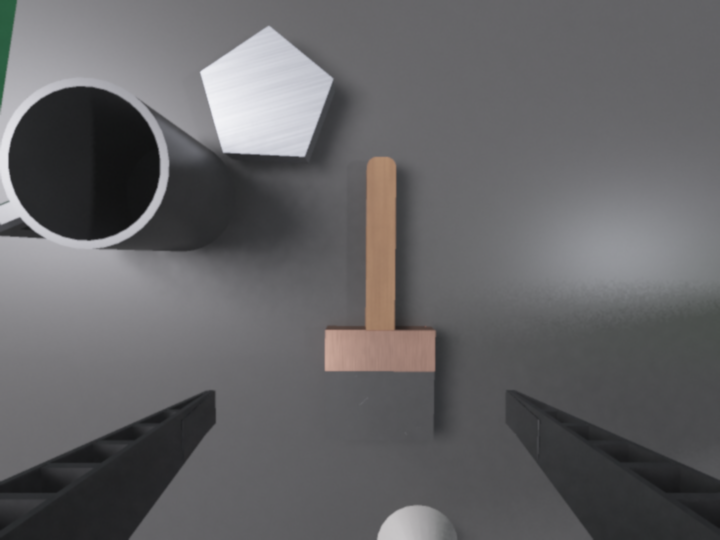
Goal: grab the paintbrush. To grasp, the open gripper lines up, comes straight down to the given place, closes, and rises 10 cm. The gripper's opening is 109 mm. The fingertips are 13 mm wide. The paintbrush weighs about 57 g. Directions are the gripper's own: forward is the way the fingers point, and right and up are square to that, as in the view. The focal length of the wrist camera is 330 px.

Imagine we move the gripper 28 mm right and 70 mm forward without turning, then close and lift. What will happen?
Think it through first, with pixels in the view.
Open fingertips: [315, 352] and [500, 352]
Their height above the table: 27 mm
Way in: clear.
Between the pads: nothing. They close 14 mm short of it.
Answer: The fingers miss it, and close on air.

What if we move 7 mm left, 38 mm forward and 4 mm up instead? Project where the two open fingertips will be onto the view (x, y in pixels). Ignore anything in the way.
[234, 364] and [456, 364]

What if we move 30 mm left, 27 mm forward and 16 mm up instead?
[174, 345] and [413, 345]

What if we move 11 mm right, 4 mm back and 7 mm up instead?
[240, 393] and [540, 392]

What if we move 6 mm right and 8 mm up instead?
[230, 385] and [520, 384]

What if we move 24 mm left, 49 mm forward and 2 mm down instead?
[211, 367] and [418, 366]

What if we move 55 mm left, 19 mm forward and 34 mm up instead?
[106, 307] and [359, 307]

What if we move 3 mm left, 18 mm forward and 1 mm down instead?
[226, 391] and [479, 390]
